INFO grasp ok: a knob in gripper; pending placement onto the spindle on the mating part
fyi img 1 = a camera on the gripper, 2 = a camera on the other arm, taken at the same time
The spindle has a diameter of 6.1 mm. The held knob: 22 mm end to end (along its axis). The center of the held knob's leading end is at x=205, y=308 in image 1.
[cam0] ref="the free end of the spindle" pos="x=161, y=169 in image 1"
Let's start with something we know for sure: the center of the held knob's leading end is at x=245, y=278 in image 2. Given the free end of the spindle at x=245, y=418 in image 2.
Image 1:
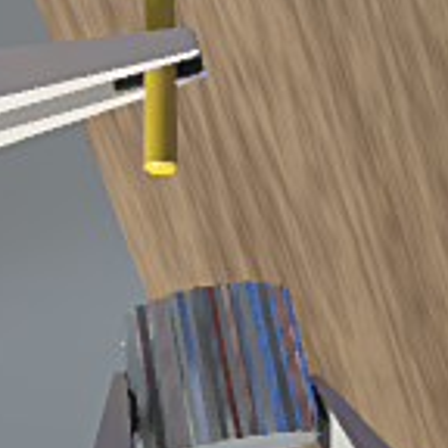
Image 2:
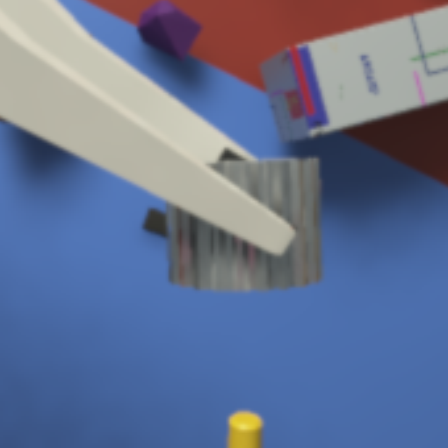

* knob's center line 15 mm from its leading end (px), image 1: x=223, y=405
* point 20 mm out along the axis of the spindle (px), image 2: x=248, y=313
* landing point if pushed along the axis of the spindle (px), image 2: x=242, y=401
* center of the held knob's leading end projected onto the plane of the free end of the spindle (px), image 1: x=200, y=168

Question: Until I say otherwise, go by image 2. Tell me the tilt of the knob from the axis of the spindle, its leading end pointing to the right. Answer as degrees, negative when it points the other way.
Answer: 3

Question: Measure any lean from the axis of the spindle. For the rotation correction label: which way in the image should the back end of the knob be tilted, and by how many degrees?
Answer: Right, 3°

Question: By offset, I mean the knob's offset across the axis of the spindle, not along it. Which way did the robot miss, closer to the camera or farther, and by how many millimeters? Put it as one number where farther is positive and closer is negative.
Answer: +6.9 mm

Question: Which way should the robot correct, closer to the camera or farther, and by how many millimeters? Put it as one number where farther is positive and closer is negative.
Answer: -6.9 mm

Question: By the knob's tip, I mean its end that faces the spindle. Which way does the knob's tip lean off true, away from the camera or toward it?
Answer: Toward

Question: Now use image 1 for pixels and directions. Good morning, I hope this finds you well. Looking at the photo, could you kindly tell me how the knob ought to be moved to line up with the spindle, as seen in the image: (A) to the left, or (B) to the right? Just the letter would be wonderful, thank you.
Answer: A
